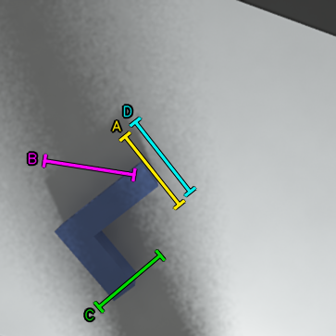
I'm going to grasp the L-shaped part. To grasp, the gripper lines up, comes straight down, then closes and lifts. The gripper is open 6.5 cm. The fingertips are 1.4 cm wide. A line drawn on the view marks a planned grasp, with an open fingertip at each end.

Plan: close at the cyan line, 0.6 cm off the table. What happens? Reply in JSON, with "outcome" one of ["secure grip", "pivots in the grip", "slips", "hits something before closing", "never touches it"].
{"outcome": "never touches it"}
